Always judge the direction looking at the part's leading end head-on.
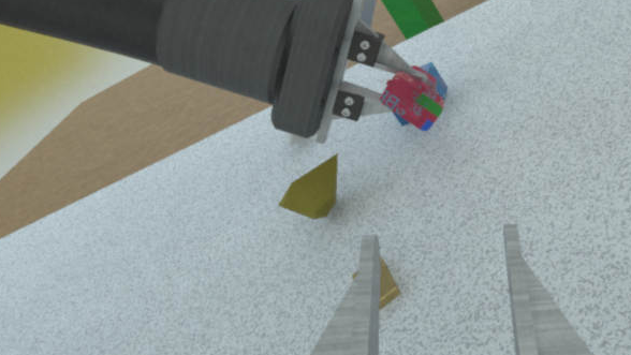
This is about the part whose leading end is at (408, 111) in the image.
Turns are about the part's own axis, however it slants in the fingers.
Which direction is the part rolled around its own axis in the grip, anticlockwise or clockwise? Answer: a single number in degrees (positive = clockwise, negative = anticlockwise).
17
